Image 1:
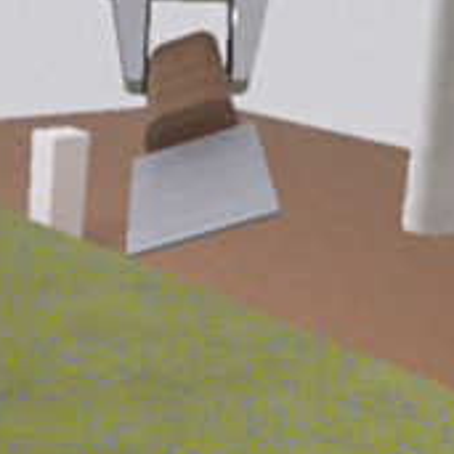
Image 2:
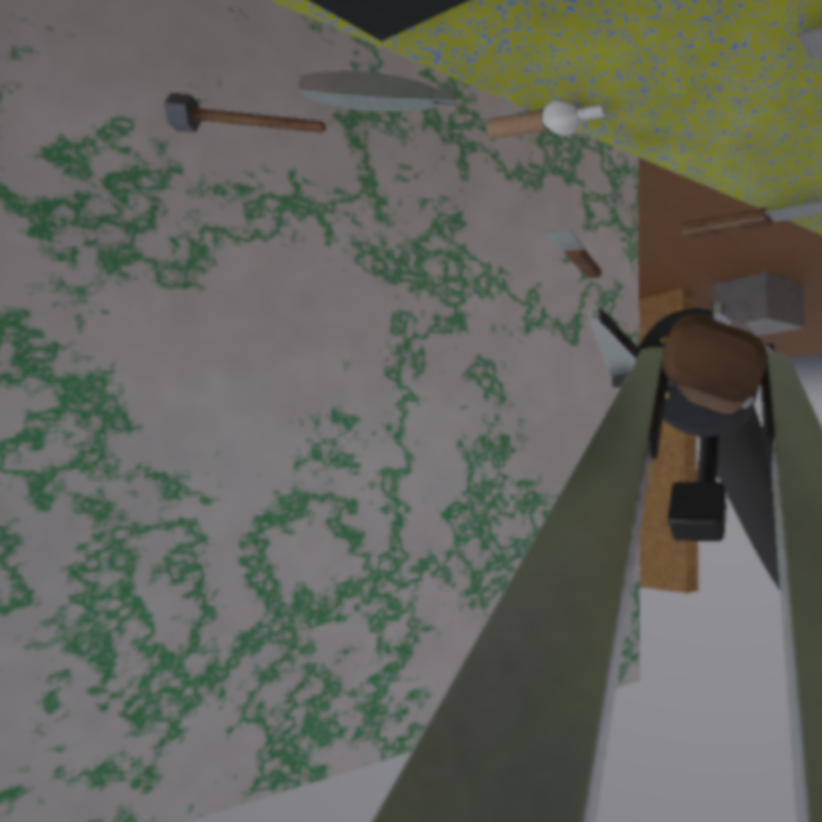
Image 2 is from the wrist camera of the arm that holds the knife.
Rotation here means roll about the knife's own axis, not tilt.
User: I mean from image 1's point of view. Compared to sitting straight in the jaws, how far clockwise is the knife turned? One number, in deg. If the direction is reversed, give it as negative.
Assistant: -18

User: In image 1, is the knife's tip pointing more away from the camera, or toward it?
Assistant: Toward
